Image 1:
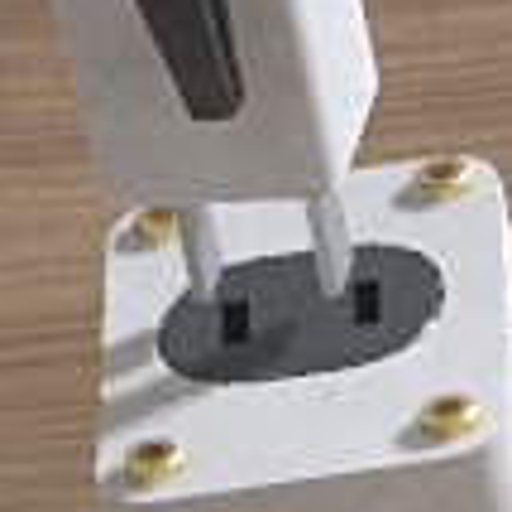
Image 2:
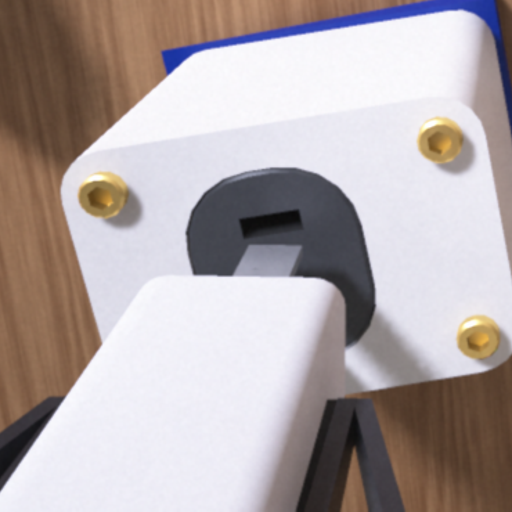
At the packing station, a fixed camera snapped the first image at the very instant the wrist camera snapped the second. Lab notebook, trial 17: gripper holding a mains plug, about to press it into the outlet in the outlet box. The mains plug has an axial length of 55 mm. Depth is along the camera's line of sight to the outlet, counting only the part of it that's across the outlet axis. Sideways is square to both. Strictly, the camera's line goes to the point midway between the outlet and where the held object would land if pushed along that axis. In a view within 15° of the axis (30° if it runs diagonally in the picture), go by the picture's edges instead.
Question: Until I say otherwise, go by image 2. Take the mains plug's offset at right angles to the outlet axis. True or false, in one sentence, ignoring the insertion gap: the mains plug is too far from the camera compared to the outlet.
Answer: True, it is too far from the camera.
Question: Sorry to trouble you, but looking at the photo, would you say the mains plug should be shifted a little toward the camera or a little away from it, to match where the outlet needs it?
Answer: toward
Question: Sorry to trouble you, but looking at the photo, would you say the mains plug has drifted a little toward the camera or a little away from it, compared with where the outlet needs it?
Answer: away
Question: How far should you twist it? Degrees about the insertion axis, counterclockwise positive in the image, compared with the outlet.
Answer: +12
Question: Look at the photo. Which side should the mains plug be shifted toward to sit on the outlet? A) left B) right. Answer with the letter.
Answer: A
